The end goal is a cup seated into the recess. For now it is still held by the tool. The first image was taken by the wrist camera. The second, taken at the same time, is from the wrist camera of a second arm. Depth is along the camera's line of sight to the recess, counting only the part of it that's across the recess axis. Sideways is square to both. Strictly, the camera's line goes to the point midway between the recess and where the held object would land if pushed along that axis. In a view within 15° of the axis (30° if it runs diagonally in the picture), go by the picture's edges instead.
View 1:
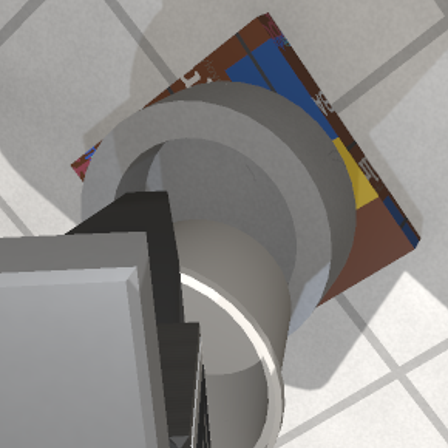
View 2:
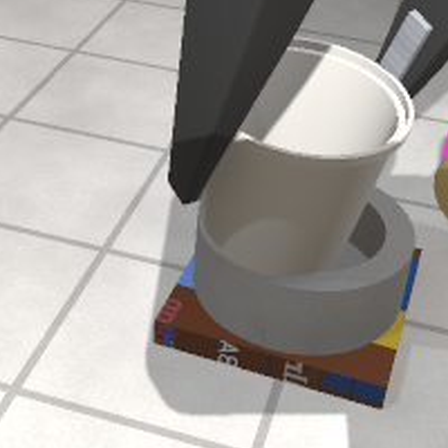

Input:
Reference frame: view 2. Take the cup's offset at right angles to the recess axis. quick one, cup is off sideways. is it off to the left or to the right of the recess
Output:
to the left

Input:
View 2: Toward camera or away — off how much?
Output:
8.9 mm toward the camera.

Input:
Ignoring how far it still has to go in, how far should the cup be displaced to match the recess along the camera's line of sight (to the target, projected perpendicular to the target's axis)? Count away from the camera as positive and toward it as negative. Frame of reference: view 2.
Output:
+8.9 mm

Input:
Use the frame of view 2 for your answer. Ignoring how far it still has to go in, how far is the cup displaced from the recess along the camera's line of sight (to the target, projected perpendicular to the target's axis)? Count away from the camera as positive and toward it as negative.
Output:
-8.9 mm

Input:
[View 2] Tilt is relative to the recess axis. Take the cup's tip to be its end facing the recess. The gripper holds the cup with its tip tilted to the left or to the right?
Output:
The tip is tilted to the left.

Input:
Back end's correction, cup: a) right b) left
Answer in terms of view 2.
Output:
b

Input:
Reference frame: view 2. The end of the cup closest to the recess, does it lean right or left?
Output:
It leans left.

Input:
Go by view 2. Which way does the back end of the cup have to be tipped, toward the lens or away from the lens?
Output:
Away from the lens
